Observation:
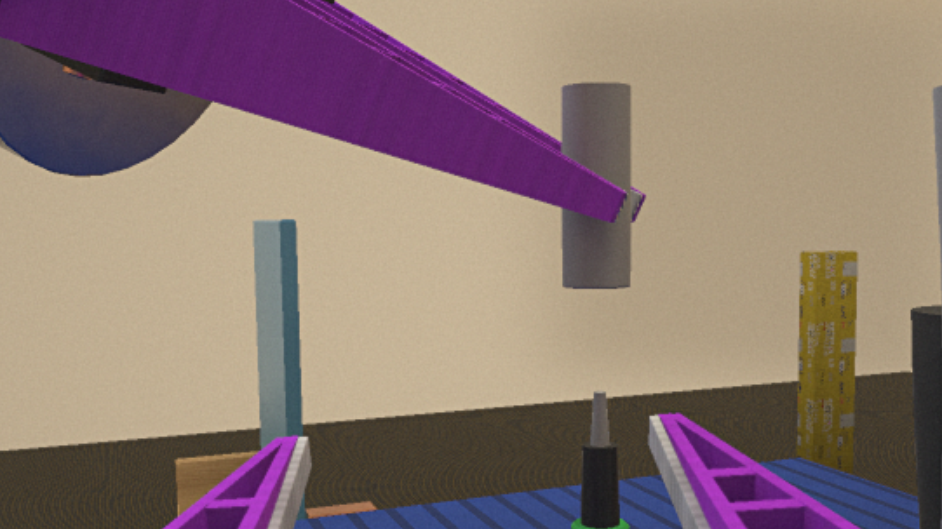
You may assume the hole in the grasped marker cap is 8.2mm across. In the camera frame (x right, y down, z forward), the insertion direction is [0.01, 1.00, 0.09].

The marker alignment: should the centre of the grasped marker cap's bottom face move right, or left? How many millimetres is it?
1 mm right
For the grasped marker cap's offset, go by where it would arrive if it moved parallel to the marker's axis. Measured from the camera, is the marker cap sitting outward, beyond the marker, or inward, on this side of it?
Inward
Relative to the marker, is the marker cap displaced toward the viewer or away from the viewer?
Toward the viewer
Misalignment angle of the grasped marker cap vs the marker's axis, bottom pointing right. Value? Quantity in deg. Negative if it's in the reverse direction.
0
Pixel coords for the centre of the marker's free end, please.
(599, 391)
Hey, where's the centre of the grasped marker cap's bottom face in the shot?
(596, 286)
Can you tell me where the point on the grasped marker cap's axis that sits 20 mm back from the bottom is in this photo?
(596, 168)
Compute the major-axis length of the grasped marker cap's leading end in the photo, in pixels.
68
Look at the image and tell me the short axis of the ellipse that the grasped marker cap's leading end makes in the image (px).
5
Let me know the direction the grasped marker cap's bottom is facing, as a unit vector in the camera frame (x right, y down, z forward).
[0.01, 1.00, 0.09]
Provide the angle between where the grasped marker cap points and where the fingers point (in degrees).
65
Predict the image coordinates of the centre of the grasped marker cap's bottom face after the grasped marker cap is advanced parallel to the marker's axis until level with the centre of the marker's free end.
(596, 399)
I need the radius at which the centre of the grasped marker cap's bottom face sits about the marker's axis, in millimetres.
7
